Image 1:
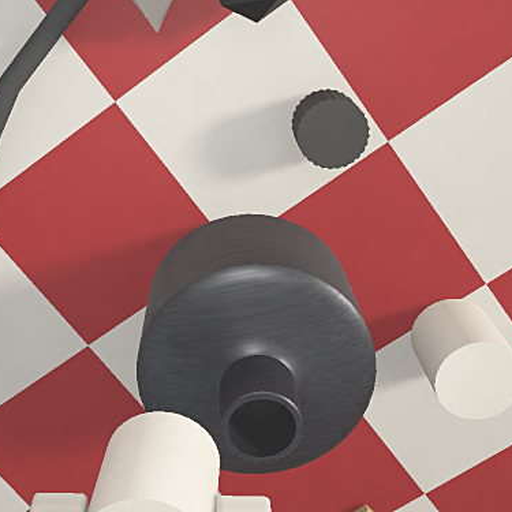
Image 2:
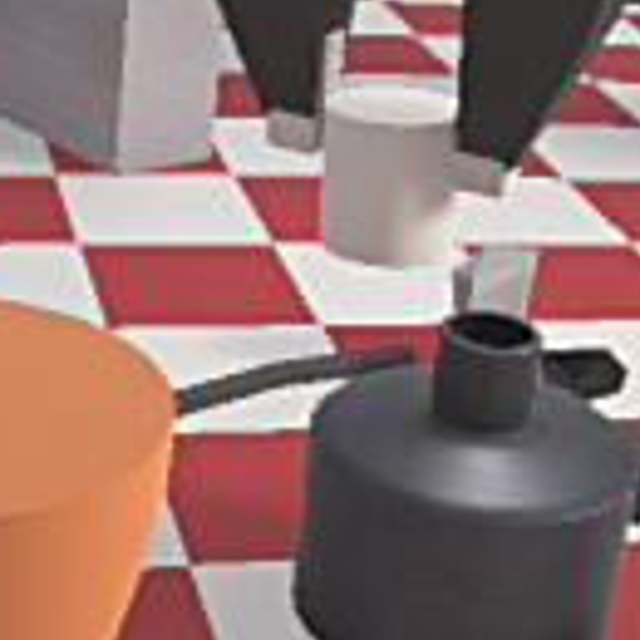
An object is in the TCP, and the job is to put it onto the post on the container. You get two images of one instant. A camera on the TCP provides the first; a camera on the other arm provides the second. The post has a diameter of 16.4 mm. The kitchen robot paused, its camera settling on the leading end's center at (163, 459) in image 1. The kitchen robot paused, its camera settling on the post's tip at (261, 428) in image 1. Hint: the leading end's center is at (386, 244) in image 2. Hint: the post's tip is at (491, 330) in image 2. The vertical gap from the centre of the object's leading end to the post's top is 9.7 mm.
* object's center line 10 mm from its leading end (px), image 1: (155, 498)
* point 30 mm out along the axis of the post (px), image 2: (519, 146)
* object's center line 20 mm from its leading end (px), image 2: (393, 120)
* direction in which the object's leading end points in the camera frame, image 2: [-0.07, 0.91, 0.40]
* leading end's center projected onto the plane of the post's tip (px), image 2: (379, 301)
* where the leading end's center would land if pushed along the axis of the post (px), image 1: (166, 426)

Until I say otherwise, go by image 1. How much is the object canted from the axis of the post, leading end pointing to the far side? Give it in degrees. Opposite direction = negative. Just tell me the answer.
0

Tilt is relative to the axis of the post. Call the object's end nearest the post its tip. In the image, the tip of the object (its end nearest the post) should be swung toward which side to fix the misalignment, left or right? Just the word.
left

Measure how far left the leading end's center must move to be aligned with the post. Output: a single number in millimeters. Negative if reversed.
-18.8

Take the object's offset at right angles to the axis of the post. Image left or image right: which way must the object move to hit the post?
Image right

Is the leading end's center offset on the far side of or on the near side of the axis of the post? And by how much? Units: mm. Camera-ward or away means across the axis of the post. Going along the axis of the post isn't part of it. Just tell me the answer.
near side, 0.4 mm
